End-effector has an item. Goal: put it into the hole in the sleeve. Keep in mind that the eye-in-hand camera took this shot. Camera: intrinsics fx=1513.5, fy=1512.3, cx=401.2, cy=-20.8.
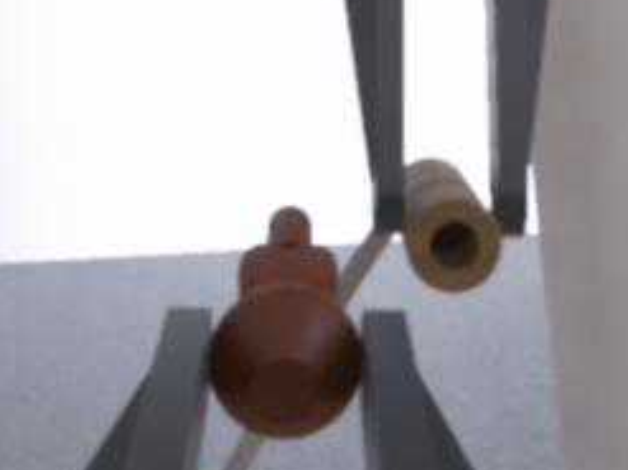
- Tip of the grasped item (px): x=289, y=226
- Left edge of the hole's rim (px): x=429, y=246
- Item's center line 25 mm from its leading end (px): x=287, y=292
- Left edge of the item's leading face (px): x=267, y=226
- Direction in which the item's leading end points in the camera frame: [-0.06, -0.16, 0.99]
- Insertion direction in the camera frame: [-0.07, -0.03, 1.00]
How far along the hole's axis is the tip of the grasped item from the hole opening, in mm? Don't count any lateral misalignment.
Hard to tell when looking along the axis: roughly 0 to 8 mm. A look from the side would help.
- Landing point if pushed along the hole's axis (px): x=290, y=219
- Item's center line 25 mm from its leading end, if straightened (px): x=289, y=266
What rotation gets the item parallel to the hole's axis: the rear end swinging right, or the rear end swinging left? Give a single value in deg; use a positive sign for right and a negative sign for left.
0
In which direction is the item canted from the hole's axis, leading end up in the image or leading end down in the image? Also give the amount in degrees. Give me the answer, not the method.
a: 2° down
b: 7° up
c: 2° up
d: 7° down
b
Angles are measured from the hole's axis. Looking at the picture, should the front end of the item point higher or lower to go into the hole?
lower
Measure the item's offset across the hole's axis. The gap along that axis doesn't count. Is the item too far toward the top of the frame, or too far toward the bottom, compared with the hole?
Too far toward the top
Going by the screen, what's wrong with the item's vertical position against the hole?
It's high
